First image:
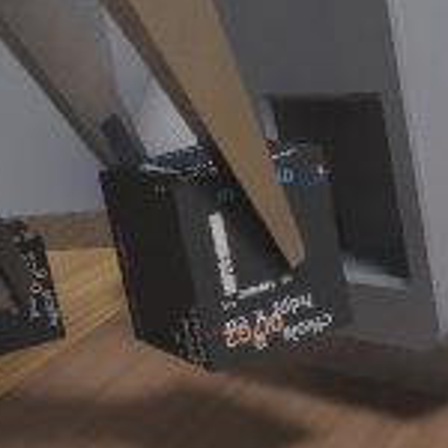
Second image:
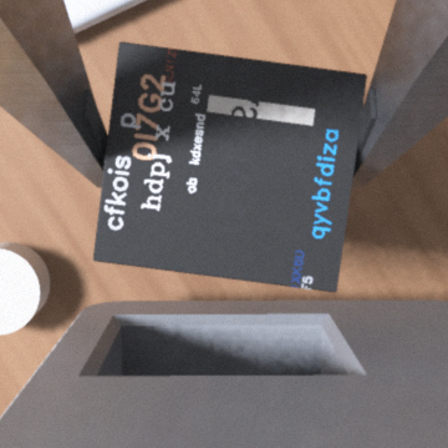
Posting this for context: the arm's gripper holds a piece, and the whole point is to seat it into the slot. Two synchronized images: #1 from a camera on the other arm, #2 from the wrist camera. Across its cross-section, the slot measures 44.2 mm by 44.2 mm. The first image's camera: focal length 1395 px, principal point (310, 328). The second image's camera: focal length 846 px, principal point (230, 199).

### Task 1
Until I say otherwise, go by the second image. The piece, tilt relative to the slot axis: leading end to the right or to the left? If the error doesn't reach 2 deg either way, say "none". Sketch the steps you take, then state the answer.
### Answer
Leading end at (216, 260)
30 mm back along its center line: (236, 109)
If it were straight, that would be at (216, 108)
The difference has a component of 19.8 px to the right
At about 5.08 px/mm, that's 19.8 / 5.08 = 3.9 mm
Its tail end leans asin(3.9 / 30) = 7° that way, so its leading end points to the left
=> left
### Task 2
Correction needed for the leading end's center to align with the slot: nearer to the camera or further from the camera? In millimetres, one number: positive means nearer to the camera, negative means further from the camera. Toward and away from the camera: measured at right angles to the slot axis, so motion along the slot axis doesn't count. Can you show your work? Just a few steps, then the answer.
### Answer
The second image: leading end at (216, 260), slot at (222, 340)
The first image: leading end at (292, 225), slot at (333, 189)
Let g be the gap along the axis, d the offset away from the second image's camera, and s the offset to the right in the second image
s ≈ -1.0 mm
In the second image it looks 15.8 mm out along the axis: 0.97 g + 0.24 d = 15.8
In the first image it looks 5.1 mm across the axis (down is positive): 0.97 d - 0.24 s = 5.1
Solving: g = 15.0 mm, d = 5.0 mm
=> 5.0
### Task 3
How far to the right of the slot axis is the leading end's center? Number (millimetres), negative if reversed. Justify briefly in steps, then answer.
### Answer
Leading end at (216, 260), slot at (222, 340)
Gap along the axis ≈ 15.0 mm
Pushed straight in, it lands at (216, 334)
Its miss has a component of 5.3 px to the left
Scale that way ≈ 5.05 px/mm
Offset = 5.3 / 5.05 = 1.0 mm
=> -1.0
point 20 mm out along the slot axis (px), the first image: (269, 210)
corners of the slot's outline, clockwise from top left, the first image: (264, 102), (376, 101), (406, 282), (295, 266)
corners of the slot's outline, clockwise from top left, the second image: (121, 316), (321, 315), (353, 371), (91, 372)
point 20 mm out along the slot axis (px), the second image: (222, 238)
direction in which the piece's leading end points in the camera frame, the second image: [-0.13, 0.99, 0.07]
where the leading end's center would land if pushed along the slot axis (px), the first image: (339, 209)
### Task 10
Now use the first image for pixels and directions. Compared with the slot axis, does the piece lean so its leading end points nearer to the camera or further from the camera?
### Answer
nearer
